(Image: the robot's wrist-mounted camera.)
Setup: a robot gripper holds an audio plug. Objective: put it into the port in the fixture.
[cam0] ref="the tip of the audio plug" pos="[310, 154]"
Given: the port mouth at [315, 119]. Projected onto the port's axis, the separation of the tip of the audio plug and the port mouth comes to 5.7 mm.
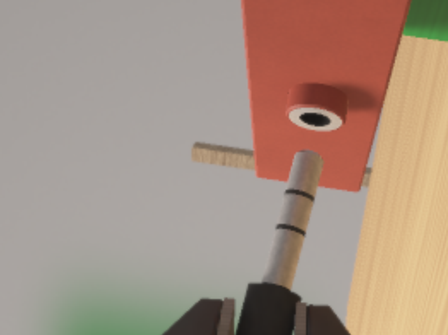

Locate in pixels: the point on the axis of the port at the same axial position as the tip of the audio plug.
[311, 146]
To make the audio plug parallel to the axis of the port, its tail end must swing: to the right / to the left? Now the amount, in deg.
right, 5.9°
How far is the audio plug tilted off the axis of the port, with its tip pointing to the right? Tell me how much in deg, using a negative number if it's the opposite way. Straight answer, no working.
5.9
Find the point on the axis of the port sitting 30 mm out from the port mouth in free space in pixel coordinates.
[293, 262]
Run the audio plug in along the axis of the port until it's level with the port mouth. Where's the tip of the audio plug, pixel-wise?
[314, 127]
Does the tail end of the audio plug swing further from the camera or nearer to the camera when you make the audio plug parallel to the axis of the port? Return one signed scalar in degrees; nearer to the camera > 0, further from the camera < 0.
0.3
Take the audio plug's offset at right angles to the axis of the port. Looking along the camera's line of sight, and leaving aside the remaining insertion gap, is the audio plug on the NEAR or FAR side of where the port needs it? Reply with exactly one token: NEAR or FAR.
FAR
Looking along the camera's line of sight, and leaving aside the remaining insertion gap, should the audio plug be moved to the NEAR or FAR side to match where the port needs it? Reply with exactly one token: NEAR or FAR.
NEAR
